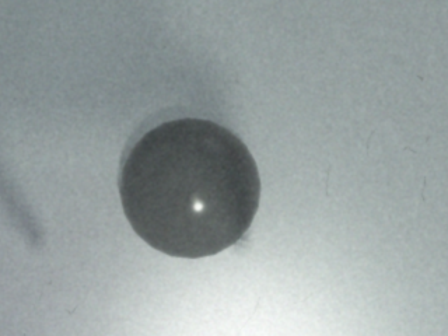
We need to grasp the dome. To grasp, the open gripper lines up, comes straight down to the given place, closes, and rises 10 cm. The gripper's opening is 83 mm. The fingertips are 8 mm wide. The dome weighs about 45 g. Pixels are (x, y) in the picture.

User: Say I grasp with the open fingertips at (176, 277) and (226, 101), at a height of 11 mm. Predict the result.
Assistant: It's held firmly, and lifts cleanly.
